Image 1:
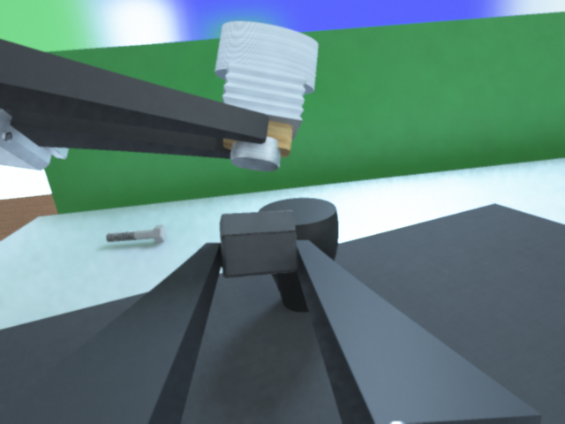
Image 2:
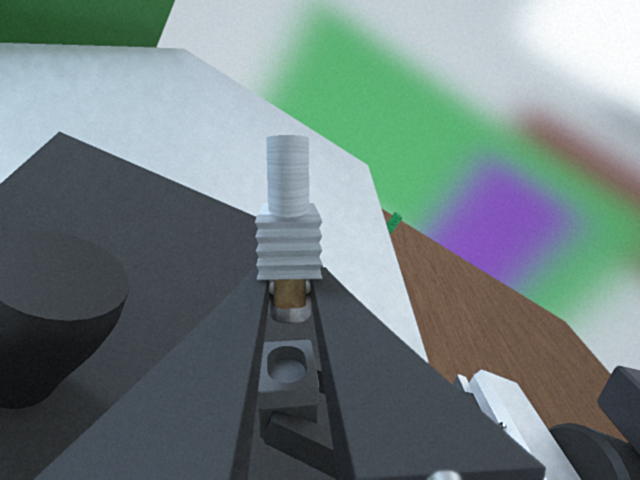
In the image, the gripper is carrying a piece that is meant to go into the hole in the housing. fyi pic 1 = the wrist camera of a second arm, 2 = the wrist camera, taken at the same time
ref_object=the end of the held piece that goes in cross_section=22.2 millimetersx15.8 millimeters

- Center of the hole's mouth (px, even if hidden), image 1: (254, 216)
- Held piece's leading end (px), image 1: (254, 164)
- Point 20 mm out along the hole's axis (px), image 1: (251, 173)
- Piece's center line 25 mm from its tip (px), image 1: (261, 113)
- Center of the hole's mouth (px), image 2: (286, 363)
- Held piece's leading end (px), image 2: (290, 312)
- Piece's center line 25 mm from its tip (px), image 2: (289, 250)
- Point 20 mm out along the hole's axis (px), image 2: (286, 322)
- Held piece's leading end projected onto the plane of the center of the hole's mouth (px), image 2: (290, 360)
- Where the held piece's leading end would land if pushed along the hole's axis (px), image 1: (258, 216)
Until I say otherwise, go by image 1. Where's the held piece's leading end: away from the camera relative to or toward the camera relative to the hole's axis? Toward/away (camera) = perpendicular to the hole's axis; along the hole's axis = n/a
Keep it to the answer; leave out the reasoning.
Toward
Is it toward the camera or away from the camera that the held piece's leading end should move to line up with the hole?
Away
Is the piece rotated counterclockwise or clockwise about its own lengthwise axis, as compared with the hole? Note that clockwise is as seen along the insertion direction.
Clockwise
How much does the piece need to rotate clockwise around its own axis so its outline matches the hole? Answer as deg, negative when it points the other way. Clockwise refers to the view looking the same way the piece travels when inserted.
-3.3
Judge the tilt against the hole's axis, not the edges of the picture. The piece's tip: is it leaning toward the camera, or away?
toward
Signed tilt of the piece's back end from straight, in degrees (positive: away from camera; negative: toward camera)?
+1.6°
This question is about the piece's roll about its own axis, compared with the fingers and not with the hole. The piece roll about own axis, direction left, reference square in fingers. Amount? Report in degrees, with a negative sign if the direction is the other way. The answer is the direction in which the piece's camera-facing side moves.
0.0
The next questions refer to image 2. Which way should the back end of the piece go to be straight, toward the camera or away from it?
Toward the camera, by 11.4°.
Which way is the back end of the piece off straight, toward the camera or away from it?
Away from the camera, by 11.4°.
